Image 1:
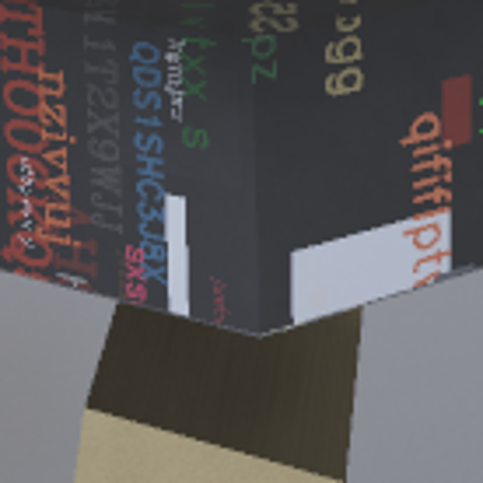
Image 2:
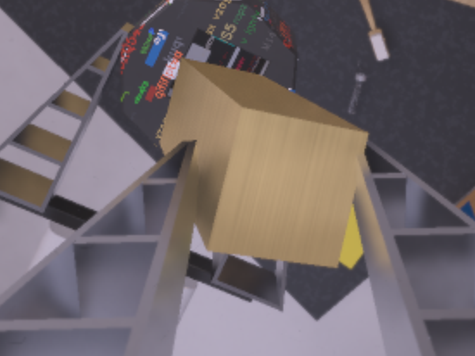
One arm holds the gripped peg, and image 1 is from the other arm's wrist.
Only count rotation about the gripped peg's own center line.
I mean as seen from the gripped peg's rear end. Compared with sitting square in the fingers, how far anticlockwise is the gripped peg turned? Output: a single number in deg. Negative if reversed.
-16

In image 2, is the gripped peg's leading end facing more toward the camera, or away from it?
Away
